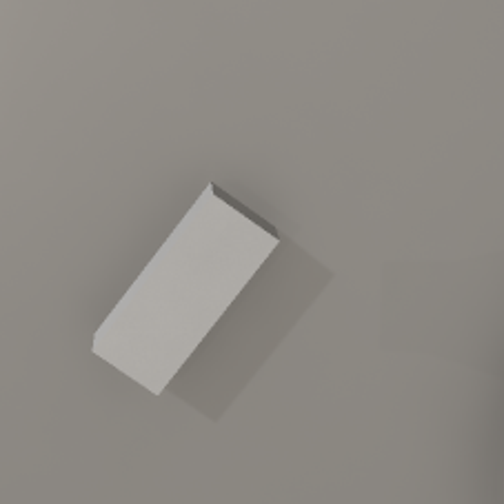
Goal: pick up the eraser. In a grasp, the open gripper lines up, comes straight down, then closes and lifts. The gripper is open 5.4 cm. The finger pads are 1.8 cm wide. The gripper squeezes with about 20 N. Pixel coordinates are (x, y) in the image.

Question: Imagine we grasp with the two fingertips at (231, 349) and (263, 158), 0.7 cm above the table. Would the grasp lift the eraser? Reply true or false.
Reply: false
